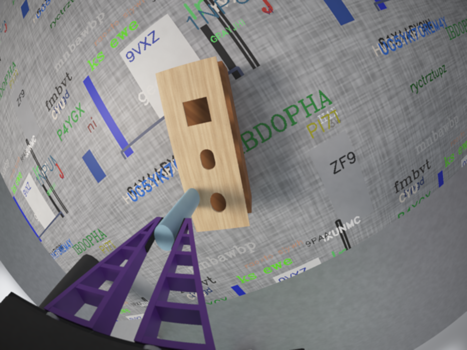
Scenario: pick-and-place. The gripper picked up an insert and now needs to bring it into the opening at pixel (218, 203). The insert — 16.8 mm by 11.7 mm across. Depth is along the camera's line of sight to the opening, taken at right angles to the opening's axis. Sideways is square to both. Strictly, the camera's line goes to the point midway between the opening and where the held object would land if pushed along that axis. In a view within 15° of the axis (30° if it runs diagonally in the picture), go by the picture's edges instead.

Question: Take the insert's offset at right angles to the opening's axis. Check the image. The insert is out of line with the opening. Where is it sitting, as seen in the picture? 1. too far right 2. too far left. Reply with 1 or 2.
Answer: 2

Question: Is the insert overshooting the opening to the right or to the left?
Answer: left

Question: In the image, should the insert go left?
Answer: No

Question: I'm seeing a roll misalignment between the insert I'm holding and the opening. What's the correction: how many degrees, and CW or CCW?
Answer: 11° CCW

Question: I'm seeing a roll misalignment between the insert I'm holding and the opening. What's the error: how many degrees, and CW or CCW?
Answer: 11° CW

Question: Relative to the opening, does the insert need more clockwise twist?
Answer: No.

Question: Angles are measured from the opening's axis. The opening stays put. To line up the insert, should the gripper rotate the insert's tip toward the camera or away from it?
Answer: Rotate the tip 3° toward the camera.

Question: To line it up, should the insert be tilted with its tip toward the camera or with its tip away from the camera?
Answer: Tilt it 3° with its tip toward the camera.

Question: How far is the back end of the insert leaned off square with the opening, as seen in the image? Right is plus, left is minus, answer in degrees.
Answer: -2°

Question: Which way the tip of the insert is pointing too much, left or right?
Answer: It points too much to the right.
